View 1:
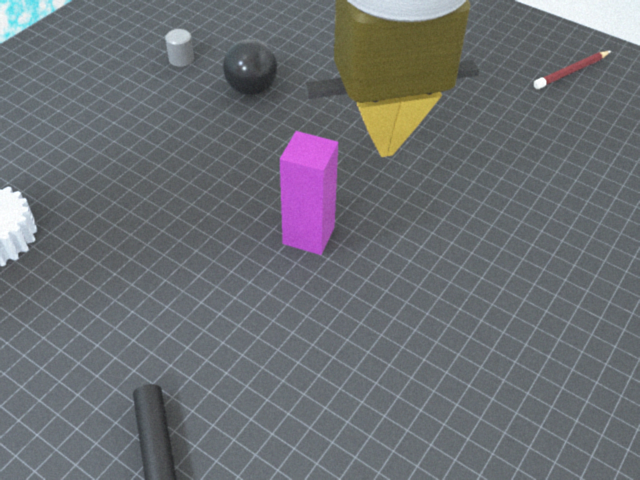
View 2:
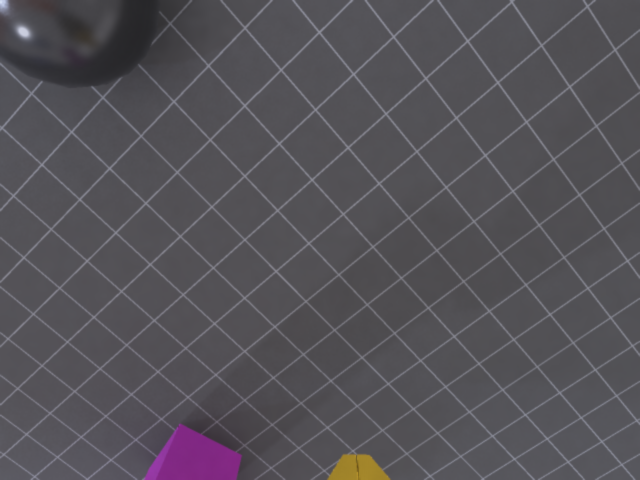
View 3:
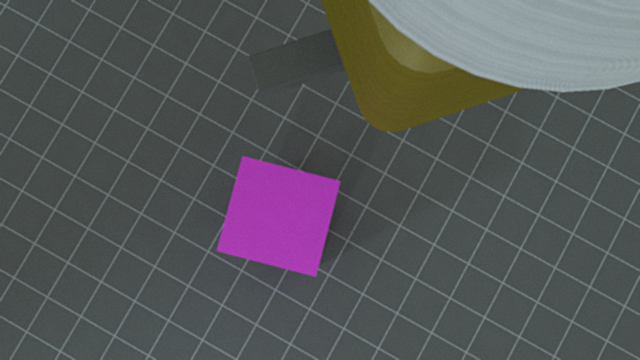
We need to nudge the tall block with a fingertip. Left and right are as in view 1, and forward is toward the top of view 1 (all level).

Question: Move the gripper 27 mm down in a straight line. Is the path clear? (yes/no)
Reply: yes
